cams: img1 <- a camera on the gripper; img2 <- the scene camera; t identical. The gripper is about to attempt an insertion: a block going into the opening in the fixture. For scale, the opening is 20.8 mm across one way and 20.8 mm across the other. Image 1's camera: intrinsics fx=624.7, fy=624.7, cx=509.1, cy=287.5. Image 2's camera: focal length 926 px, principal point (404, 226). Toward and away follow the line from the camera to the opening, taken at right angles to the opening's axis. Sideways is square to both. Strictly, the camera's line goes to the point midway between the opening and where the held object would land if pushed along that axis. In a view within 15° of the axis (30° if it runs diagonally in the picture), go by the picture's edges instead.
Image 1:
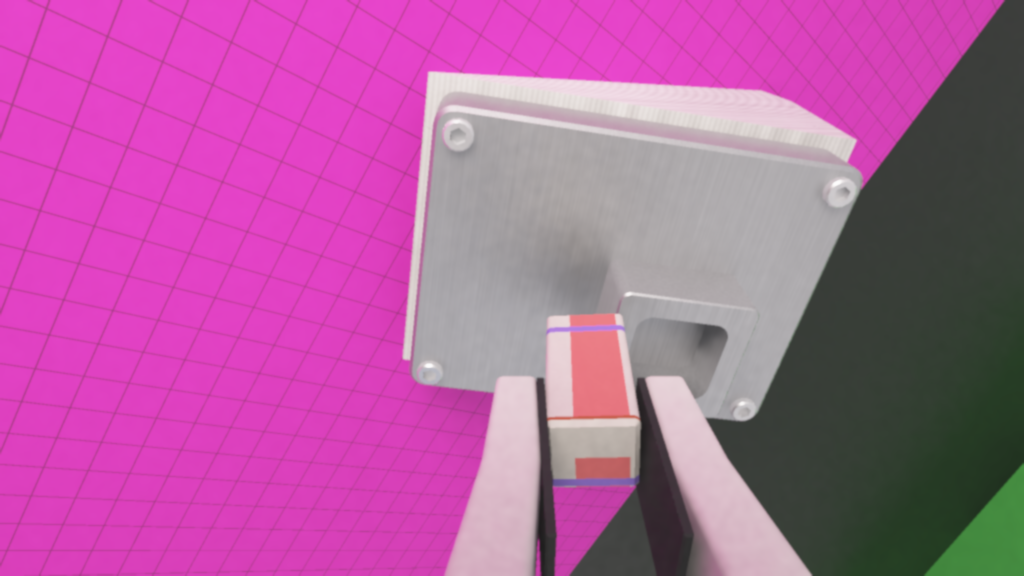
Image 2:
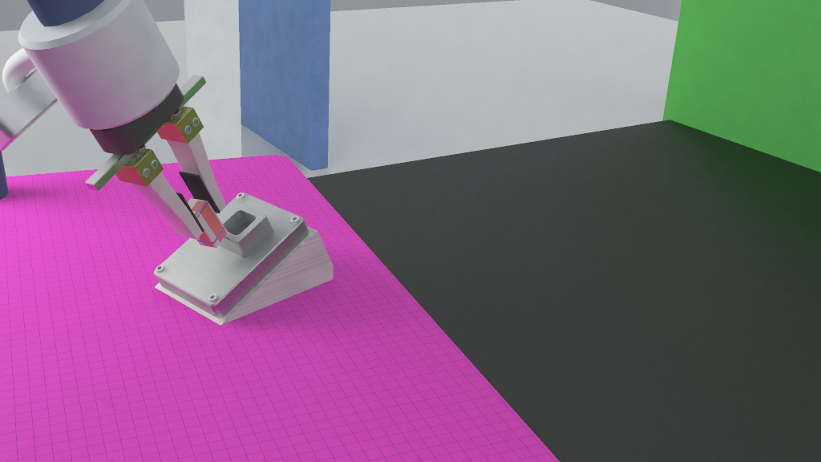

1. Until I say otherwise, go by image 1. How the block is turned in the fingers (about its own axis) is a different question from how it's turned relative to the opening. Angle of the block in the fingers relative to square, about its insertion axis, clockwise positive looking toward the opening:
-4.9°
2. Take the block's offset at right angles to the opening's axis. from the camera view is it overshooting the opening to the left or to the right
to the left
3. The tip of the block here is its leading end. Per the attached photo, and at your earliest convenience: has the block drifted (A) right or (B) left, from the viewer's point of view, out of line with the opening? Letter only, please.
B
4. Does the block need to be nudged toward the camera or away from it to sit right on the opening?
Away from it
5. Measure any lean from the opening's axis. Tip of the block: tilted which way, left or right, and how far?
4.3° to the right
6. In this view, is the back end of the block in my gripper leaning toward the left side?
Yes
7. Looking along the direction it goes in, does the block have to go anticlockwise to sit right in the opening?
No
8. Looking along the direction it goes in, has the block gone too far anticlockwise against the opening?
Yes
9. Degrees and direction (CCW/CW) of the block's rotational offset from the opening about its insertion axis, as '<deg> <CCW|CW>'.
13.9 CCW
